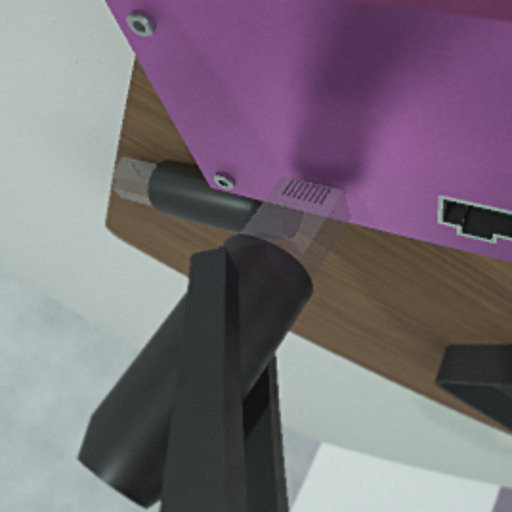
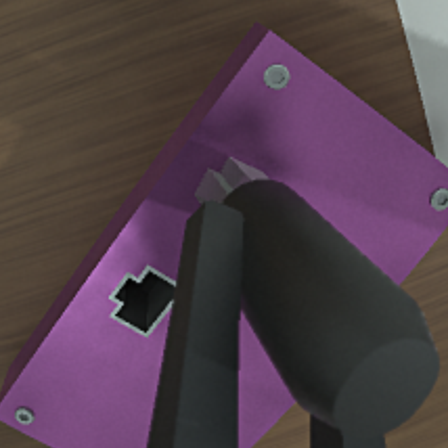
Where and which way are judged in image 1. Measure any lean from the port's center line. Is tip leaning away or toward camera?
away
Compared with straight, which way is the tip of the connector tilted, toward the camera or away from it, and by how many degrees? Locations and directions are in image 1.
Away from the camera, 7°
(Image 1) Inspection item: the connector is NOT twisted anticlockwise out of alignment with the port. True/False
False
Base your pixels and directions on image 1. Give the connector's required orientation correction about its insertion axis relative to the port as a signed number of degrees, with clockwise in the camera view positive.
7°
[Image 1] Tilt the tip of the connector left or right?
Left
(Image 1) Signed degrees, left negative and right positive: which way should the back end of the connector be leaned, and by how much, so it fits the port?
+8°
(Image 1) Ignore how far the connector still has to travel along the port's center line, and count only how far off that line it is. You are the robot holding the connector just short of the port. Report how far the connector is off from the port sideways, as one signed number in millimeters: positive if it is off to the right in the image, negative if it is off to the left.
-25.9 mm
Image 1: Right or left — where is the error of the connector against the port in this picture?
Left
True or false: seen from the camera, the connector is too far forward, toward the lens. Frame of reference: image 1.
False
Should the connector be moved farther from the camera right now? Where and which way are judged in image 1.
No
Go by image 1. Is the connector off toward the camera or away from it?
away
